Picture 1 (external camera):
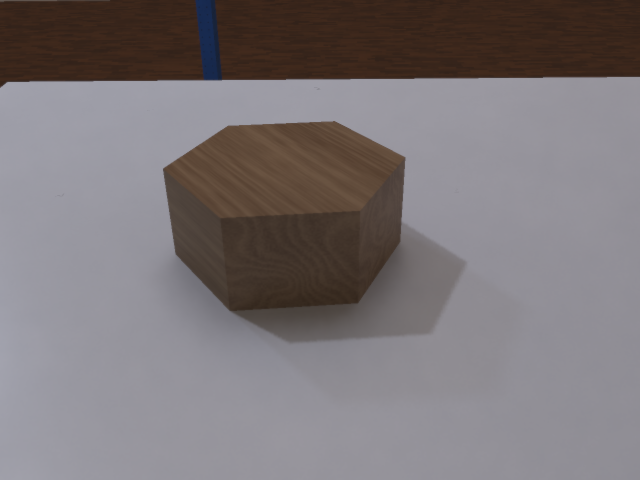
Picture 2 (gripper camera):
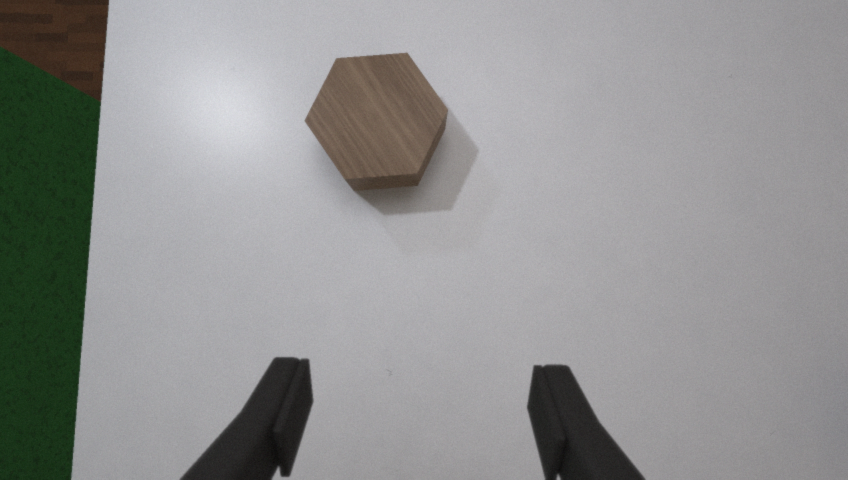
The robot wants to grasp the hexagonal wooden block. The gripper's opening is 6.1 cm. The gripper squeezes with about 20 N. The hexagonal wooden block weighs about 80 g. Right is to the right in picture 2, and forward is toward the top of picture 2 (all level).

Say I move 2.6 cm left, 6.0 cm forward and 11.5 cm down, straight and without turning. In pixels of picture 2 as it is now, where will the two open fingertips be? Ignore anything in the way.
[317, 221] and [430, 224]

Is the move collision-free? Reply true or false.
true

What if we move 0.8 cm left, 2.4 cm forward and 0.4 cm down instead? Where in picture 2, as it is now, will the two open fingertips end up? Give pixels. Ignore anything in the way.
[289, 293] and [497, 298]

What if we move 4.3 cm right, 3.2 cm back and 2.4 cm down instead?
[461, 465] and [648, 471]

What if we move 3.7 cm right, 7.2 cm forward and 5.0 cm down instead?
[436, 170] and [588, 174]

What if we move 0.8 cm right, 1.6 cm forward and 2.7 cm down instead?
[356, 314] and [534, 319]

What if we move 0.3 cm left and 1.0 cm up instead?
[289, 388] and [526, 395]

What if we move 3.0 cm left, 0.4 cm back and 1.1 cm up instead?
[184, 406] and [423, 412]

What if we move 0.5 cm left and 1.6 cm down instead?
[309, 368] and [503, 373]
